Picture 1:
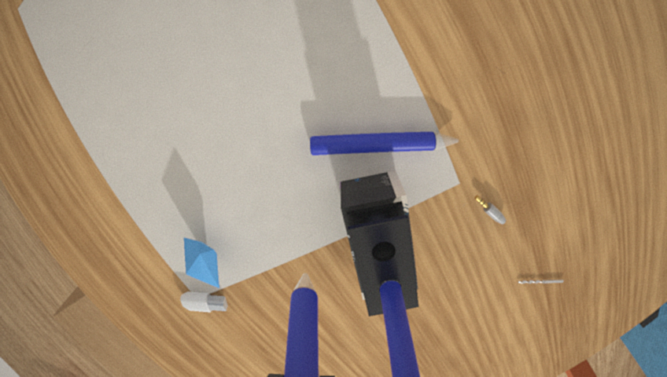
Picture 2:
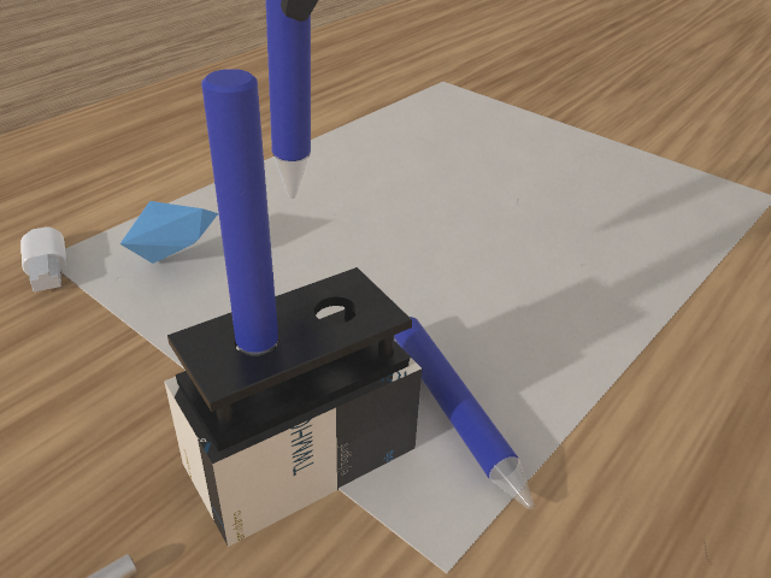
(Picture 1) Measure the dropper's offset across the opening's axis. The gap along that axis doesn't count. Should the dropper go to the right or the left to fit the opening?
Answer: It should go to the right.
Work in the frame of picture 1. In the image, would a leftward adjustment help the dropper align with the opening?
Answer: No
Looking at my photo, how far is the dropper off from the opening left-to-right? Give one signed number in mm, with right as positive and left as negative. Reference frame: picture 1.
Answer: -41 mm
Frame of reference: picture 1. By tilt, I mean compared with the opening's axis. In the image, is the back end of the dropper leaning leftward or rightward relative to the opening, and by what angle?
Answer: Rightward, 3°
